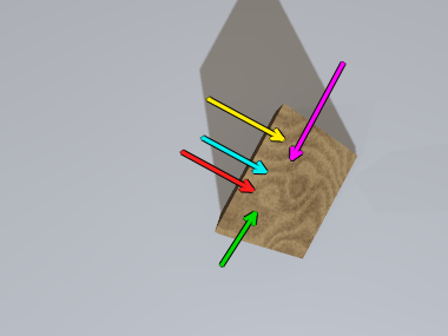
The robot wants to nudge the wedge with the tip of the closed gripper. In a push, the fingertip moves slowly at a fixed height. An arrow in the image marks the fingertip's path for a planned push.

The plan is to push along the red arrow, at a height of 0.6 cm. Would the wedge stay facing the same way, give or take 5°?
No.
